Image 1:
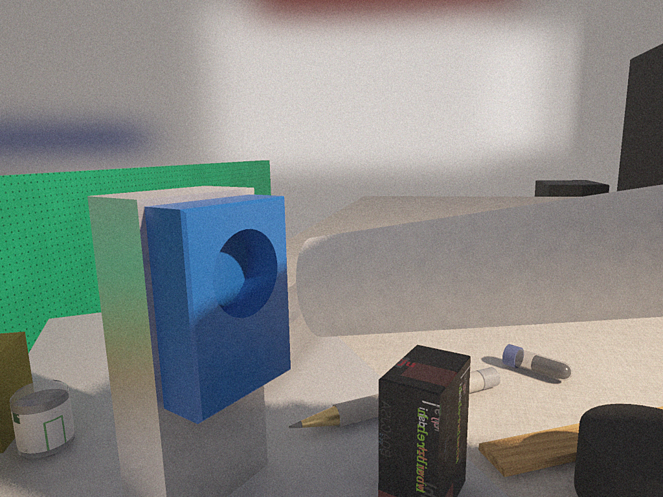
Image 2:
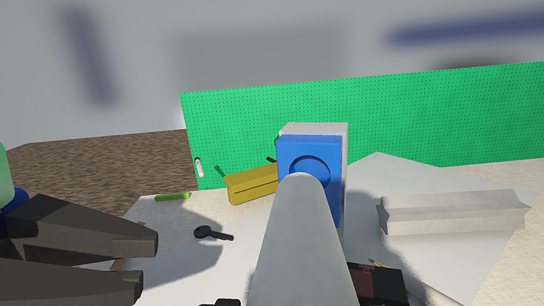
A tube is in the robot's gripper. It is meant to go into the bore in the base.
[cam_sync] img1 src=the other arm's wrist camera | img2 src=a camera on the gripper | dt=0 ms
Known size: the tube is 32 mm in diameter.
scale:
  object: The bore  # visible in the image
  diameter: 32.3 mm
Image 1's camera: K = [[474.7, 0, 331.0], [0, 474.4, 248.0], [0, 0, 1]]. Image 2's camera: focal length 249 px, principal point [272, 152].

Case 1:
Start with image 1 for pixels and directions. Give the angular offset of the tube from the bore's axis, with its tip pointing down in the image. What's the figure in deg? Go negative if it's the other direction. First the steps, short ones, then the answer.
Tip at [319, 286]
50 mm back along its center line: [480, 269]
If it were straight, that would be at [473, 314]
The difference has a component of 46.6 px up in the image
At about 3.68 px/mm, that's 46.6 / 3.68 = 12.7 mm
Its tail end leans asin(12.7 / 50) = 15° that way, so its tip points down in the image
So: 15

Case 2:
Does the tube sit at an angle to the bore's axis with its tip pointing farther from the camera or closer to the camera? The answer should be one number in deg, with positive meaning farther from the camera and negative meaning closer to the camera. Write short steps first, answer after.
If it were straight, the tube would be seen about 55° from end-on
It's seen about 65° from end-on
Its tail end leans 65 - 55 = 10° farther from the camera, so its tip points closer to the camera
So: -10

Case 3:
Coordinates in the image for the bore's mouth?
[247, 273]

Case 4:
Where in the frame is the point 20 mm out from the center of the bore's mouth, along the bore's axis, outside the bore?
[290, 281]

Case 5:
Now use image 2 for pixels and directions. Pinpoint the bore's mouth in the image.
[309, 174]

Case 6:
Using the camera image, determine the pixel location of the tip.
[299, 195]

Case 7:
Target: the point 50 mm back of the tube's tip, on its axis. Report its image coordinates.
[300, 233]

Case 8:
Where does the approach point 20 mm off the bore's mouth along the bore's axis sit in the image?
[303, 187]

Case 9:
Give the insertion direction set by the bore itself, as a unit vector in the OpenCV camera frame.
[0.32, -0.36, 0.88]

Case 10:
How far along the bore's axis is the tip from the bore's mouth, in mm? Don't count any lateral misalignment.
32.0 mm

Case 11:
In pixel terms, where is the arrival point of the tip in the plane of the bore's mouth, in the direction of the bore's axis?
[309, 174]

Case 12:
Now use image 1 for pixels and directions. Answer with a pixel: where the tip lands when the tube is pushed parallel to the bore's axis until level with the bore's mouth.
[247, 273]

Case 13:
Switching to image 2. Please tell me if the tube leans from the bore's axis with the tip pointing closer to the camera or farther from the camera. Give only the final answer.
Farther
